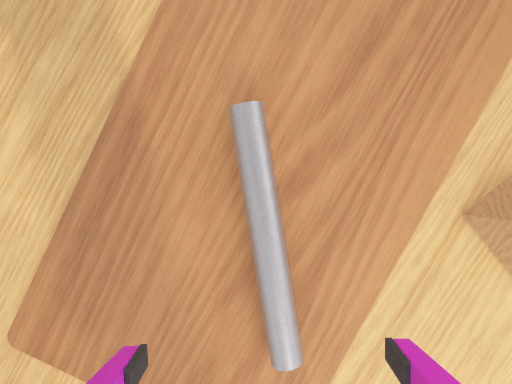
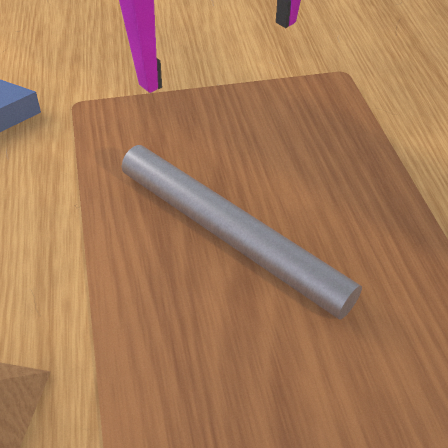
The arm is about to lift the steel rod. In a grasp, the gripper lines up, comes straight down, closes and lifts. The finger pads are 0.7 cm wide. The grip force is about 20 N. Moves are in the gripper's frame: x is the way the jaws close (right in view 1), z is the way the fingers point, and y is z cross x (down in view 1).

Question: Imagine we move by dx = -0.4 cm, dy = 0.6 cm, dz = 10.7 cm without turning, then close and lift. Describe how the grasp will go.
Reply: It's held firmly, and lifts cleanly.
